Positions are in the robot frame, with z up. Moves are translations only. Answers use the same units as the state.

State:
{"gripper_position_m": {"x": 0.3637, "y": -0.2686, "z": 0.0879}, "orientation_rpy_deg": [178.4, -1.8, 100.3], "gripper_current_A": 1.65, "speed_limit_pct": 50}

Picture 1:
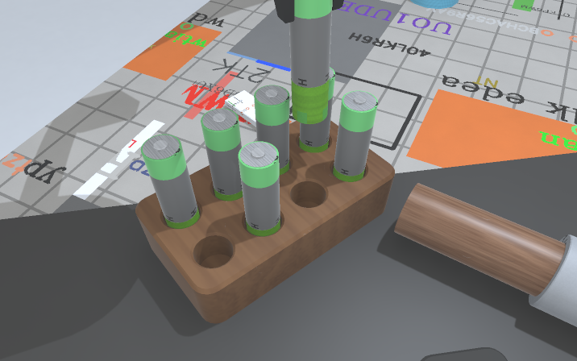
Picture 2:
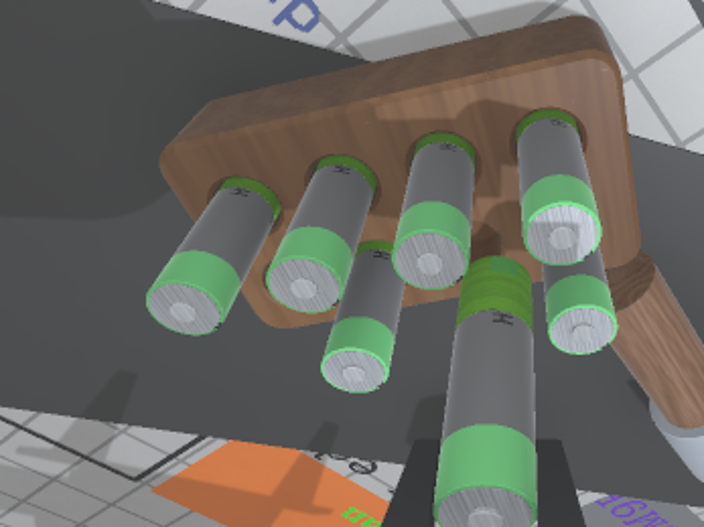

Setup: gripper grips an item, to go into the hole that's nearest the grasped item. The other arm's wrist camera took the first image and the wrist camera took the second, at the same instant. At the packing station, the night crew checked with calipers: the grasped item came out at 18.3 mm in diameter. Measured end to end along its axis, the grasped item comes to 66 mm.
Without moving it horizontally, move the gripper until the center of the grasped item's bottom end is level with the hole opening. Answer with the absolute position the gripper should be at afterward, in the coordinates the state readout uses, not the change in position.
{"x": 0.3637, "y": -0.2686, "z": 0.0491}
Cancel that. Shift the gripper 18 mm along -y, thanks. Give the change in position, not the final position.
{"x": 0.0000, "y": -0.0180, "z": 0.0000}
